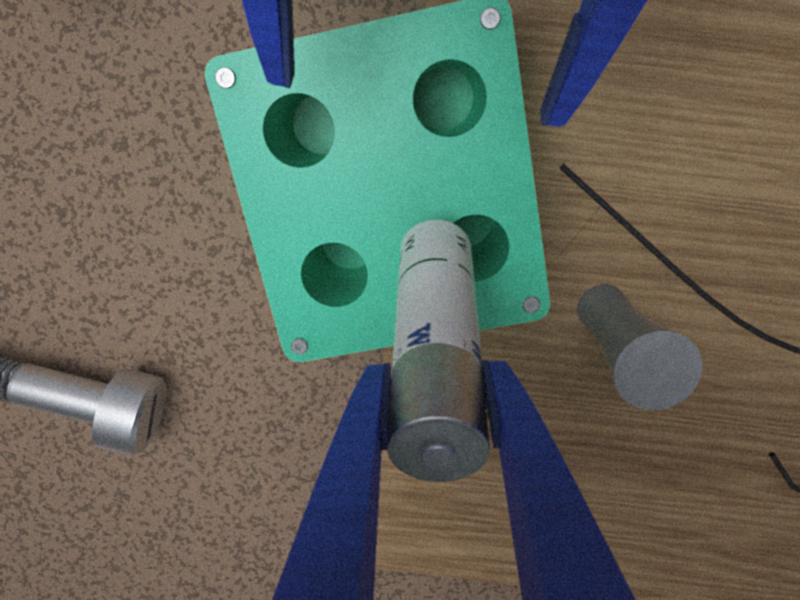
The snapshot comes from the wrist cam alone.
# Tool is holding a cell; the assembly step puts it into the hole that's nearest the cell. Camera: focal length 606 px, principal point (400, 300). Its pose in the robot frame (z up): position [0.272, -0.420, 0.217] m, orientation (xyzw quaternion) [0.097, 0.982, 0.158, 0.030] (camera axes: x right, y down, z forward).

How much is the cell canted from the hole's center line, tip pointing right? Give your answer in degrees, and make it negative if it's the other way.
0.7
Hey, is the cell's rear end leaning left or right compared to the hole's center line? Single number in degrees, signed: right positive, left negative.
-0.7
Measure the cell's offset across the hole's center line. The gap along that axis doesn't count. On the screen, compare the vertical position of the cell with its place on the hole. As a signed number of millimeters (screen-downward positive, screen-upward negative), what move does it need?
+2 mm
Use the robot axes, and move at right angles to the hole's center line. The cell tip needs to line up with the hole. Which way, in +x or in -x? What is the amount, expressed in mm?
-x, 11 mm
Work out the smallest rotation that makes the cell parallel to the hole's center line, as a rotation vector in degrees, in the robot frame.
[19, -5, 0]
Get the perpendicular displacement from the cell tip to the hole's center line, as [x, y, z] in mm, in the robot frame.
[-10.5, 4.4, 0.0]
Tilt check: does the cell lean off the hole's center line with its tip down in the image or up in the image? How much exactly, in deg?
up, 19.8°
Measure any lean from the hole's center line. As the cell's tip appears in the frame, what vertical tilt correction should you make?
Tip tilted down
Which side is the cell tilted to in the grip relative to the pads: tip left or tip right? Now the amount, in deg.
right, 1.5°
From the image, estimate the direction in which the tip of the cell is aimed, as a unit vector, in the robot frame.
[-0.08, -0.33, -0.94]
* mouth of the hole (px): (474, 248)
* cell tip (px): (435, 249)
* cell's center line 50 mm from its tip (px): (437, 390)
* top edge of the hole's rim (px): (476, 214)
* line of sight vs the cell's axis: 33.5°
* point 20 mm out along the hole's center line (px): (482, 267)
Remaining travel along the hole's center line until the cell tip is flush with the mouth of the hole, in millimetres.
Unclear from nearly end-on: about 7 to 25 mm. A side view would help.
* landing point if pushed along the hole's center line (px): (434, 240)
